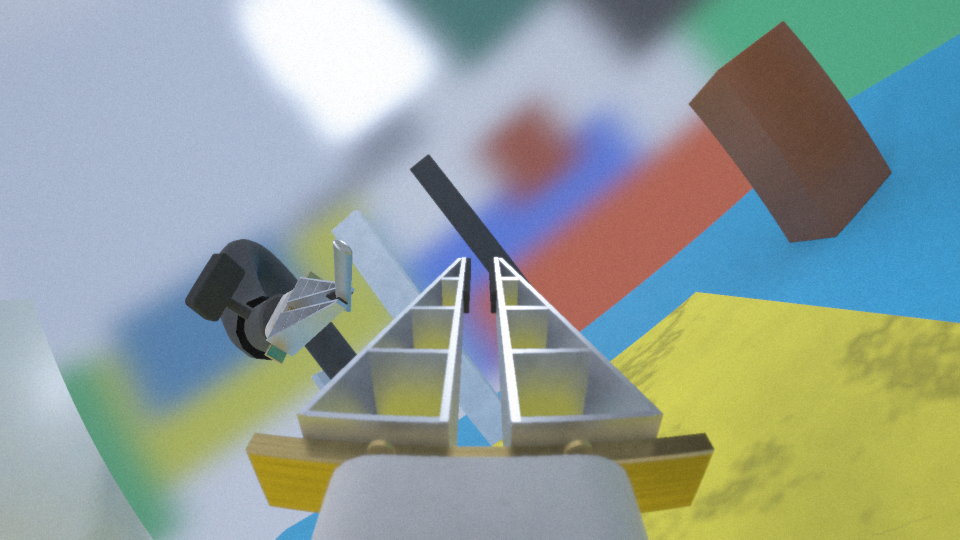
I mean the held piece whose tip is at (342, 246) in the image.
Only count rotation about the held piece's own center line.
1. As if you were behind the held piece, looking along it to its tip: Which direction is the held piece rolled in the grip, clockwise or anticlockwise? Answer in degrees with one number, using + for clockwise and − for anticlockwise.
-14
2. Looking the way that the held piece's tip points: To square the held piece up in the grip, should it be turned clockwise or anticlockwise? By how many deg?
14° clockwise
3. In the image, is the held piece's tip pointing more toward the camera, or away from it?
Toward
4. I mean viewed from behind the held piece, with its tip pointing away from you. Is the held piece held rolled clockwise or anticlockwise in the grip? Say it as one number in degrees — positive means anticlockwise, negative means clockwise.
14
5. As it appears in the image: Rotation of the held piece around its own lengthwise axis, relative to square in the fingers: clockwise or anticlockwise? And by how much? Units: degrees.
14° clockwise
